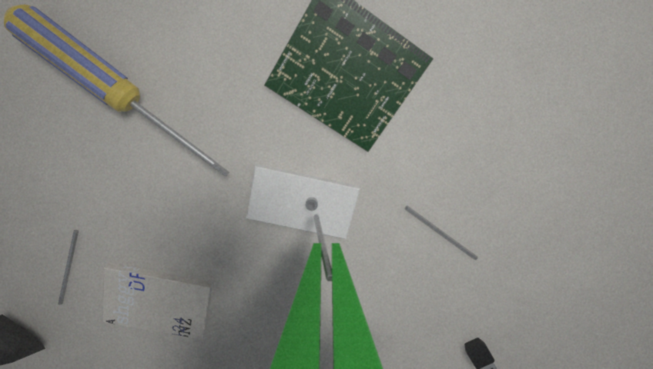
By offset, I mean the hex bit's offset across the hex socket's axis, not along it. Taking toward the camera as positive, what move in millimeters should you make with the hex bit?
1 mm

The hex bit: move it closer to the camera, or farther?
Closer

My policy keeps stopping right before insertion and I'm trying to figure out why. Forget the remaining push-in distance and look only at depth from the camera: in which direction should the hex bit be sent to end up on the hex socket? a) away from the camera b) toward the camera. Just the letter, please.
b

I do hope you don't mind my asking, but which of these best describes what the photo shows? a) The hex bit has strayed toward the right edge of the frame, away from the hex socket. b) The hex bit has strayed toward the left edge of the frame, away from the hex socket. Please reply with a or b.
a

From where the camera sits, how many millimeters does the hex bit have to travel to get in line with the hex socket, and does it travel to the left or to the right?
3 mm, to the left

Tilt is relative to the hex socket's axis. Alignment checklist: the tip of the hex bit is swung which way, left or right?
left

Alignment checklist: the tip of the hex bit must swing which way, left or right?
right
